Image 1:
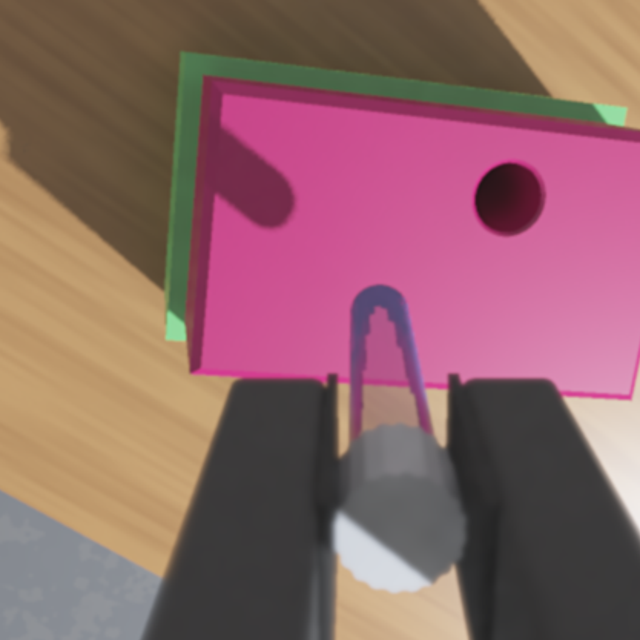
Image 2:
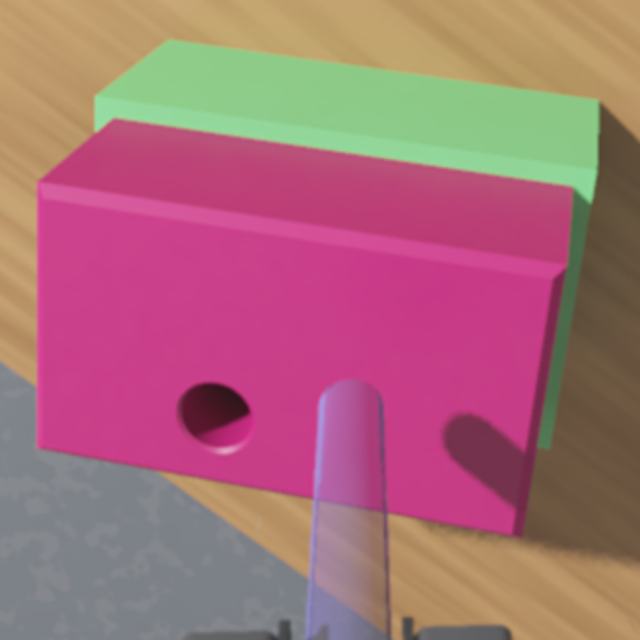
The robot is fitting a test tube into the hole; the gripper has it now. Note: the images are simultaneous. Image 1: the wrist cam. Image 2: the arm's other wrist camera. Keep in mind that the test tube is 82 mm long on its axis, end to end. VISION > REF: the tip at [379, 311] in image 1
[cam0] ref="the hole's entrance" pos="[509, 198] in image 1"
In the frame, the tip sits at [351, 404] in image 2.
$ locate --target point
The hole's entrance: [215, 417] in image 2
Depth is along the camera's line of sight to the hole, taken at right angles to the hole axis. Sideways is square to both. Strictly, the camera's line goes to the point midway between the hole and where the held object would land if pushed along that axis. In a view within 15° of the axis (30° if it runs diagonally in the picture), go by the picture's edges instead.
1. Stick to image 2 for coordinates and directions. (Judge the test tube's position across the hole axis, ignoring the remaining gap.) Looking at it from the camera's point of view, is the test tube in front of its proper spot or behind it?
front

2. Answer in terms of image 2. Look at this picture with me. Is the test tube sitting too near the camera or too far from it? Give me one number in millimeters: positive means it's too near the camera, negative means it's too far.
+26 mm

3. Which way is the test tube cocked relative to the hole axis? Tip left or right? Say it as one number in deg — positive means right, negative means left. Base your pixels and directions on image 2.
-9

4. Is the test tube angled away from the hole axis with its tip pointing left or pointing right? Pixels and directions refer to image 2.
left

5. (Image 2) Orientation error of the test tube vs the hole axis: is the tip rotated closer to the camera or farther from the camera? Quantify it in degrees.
farther, 5 deg

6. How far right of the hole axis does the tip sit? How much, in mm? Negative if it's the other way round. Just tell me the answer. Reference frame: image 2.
20

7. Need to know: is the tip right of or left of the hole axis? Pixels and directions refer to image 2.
right
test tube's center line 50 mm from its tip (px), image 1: [389, 414]
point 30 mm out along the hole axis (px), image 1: [569, 224]
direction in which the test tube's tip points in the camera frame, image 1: [0.00, -0.32, 0.95]
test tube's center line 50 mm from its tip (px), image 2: [349, 616]
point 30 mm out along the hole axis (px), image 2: [161, 517]
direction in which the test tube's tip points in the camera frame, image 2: [-0.01, -0.33, 0.94]
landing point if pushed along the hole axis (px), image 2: [372, 348]
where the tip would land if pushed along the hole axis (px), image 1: [358, 286]
